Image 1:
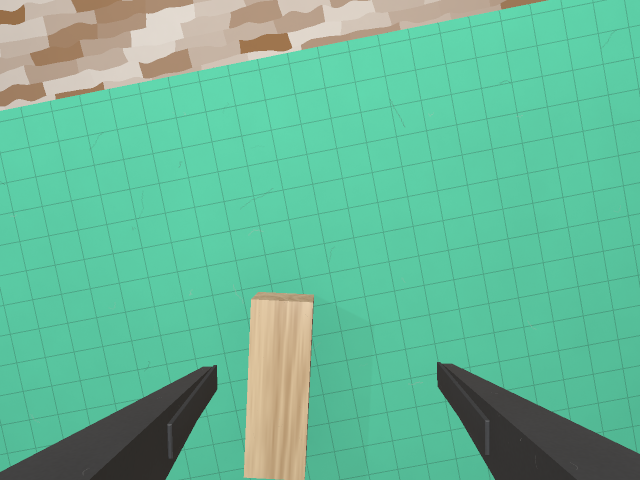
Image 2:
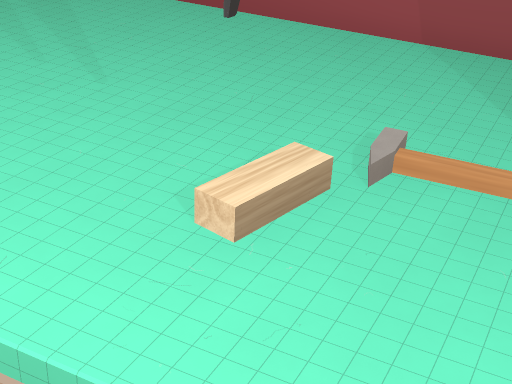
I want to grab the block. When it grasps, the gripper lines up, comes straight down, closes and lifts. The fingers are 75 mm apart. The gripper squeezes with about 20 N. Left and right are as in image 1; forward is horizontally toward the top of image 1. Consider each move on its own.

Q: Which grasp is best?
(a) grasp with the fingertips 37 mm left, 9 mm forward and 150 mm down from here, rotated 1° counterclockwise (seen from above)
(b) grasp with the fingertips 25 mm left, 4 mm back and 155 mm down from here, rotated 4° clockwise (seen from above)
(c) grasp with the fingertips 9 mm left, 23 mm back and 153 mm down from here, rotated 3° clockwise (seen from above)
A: (b)

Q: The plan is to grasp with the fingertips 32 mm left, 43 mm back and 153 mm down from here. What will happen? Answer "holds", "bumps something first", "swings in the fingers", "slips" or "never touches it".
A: holds

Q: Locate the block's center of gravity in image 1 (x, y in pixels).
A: [280, 382]
